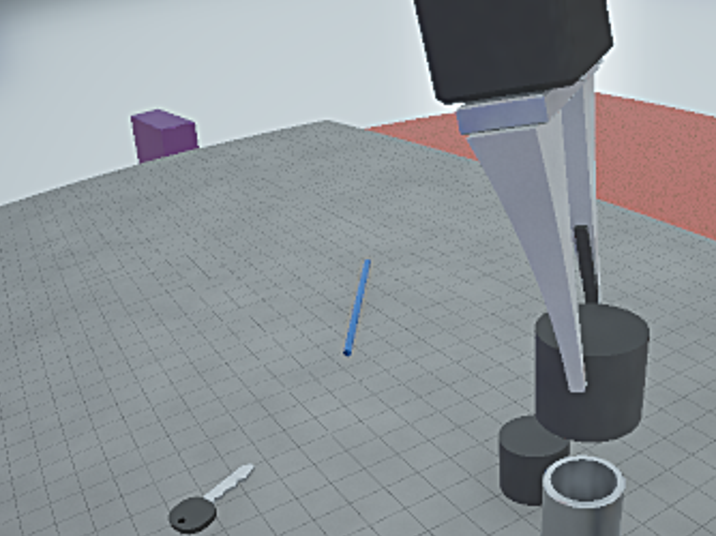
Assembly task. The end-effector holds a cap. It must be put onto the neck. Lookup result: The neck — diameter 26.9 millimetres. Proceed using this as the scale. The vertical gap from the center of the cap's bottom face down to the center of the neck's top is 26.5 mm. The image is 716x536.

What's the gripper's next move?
It's lined up and straight, so push it straight on.
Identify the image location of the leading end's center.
(588, 411)
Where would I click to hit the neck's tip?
(584, 479)
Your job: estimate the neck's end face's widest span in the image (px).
79 px
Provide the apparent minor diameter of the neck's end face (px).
50 px
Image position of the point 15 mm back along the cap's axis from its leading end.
(590, 369)
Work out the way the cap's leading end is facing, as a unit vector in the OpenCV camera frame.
[0.03, 0.85, 0.53]
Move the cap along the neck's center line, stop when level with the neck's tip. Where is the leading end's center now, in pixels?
(584, 479)
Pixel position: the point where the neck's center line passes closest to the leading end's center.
(588, 411)
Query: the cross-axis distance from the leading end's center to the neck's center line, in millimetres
0.0 mm
